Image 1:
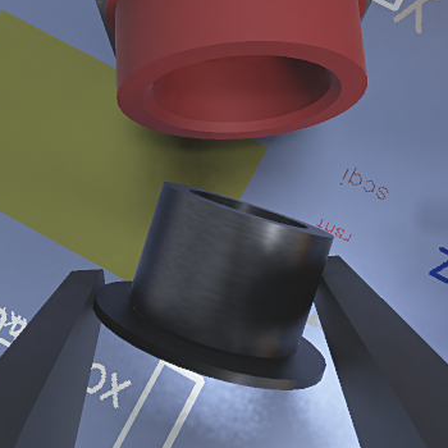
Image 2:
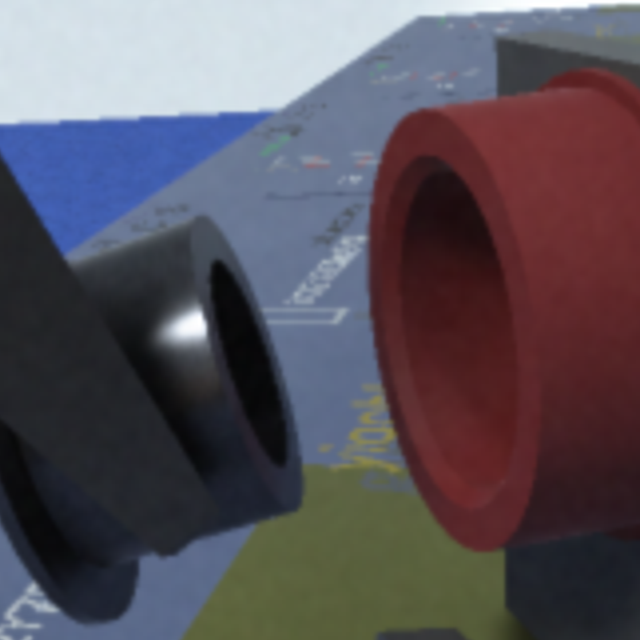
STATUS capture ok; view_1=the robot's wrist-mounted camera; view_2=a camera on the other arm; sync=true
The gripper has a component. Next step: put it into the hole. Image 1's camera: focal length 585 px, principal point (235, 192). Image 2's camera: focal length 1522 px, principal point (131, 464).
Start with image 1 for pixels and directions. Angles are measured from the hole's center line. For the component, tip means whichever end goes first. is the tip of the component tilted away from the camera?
no

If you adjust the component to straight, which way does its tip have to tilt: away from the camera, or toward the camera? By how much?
Away from the camera, 15.5 degrees

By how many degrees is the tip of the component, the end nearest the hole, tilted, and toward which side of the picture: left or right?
21.5° to the right

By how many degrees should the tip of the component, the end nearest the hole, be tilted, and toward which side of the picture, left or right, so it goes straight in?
21.5° to the left
